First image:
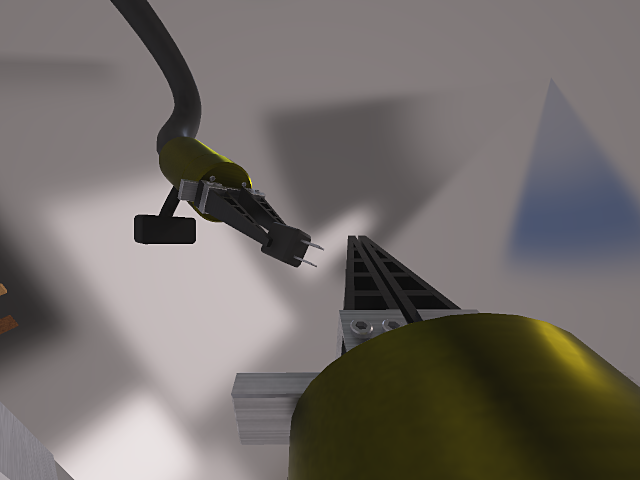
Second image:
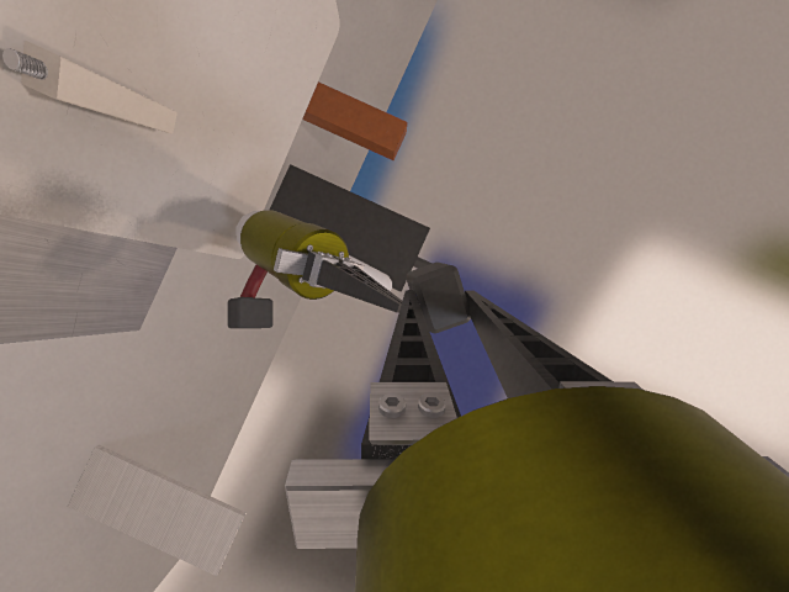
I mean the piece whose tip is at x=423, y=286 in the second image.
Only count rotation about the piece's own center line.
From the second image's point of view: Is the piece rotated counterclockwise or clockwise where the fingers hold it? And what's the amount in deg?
20° counterclockwise

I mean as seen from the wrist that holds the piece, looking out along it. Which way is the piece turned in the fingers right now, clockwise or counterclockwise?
Counterclockwise

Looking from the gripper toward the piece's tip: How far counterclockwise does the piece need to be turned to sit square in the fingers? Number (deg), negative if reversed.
-20
